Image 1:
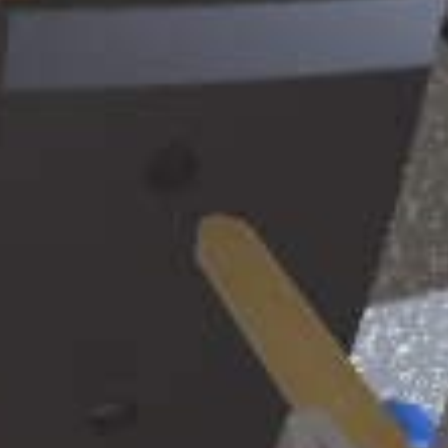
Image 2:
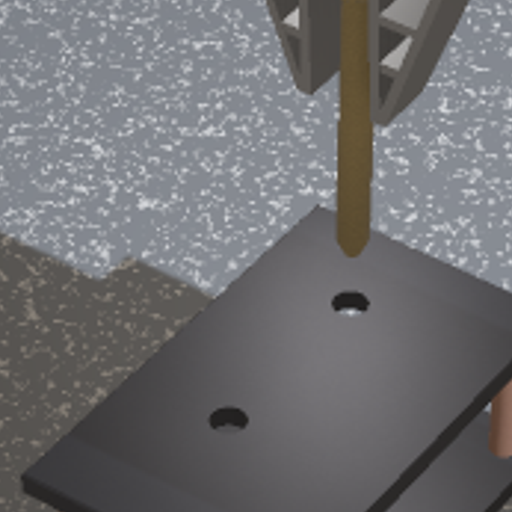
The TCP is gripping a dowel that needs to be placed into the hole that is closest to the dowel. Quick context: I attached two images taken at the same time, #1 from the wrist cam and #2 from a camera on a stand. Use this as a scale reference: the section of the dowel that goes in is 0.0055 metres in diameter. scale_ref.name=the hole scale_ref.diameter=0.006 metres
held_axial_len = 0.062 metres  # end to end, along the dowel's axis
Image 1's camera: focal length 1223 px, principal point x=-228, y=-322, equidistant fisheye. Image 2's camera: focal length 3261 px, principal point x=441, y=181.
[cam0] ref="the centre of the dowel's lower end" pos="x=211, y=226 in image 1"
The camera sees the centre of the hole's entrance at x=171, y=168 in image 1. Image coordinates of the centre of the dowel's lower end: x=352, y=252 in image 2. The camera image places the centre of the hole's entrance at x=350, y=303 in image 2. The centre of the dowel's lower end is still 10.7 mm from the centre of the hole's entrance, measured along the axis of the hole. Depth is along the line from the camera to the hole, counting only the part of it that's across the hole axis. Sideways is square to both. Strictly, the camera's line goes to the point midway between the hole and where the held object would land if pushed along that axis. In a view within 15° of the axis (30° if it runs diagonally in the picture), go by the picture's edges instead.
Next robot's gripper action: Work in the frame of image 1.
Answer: It's lined up and straight, so slide it straight in.
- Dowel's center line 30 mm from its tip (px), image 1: x=358, y=439
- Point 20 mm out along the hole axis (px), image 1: x=251, y=283
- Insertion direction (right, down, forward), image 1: [-0.06, -0.14, 0.99]
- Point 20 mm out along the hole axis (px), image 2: x=353, y=207
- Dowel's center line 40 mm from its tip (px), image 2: x=358, y=49
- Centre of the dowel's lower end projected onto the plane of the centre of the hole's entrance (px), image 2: x=350, y=303
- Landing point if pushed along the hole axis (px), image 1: x=171, y=168
